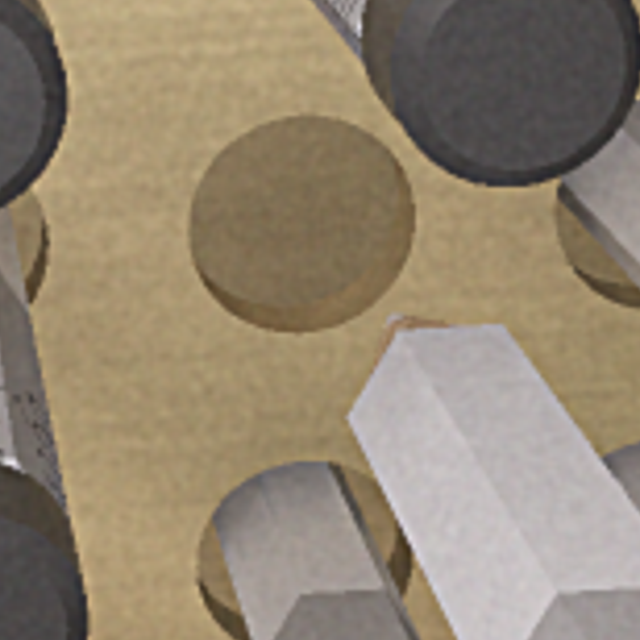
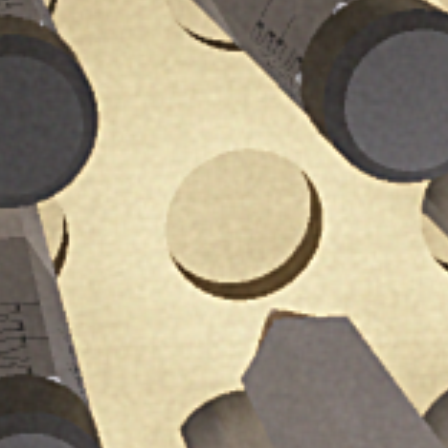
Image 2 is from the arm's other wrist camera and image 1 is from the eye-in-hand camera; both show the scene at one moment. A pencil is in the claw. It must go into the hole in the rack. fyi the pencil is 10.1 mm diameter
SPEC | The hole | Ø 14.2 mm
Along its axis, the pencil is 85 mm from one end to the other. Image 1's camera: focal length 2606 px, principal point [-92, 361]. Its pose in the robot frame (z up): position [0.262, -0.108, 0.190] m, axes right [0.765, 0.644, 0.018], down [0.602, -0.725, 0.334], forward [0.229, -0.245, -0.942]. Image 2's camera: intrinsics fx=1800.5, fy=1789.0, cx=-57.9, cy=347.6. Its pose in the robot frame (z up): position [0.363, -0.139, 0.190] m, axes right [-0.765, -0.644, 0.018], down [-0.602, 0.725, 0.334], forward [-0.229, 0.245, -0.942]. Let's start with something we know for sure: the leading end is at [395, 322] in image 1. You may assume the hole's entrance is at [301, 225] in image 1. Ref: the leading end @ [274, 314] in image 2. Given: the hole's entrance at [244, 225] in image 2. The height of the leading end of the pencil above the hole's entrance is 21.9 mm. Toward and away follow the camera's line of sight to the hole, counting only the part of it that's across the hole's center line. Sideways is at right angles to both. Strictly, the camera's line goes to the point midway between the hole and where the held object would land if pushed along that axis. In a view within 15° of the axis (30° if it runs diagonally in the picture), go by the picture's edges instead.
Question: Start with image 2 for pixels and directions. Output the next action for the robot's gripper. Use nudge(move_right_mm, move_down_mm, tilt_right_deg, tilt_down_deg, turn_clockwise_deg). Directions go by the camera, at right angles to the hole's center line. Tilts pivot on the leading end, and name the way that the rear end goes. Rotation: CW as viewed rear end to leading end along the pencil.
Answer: nudge(1.5, -1.1, 0, 0, 0)
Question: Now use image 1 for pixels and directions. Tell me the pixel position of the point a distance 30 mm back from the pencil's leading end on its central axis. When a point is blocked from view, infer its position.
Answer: [530, 545]
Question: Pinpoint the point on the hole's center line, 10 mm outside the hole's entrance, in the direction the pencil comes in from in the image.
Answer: [329, 274]
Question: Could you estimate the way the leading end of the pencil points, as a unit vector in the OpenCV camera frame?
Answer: [-0.02, -0.33, 0.94]
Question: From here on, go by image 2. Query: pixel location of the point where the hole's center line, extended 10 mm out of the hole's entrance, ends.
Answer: [265, 257]
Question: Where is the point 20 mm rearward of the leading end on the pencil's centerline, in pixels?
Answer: [330, 407]
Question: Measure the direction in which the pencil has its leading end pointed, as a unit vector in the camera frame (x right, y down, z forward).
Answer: [-0.02, -0.33, 0.94]
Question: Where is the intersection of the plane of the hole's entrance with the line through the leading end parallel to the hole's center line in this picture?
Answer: [227, 237]
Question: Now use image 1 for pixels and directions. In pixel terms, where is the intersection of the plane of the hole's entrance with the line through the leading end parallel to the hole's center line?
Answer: [326, 209]
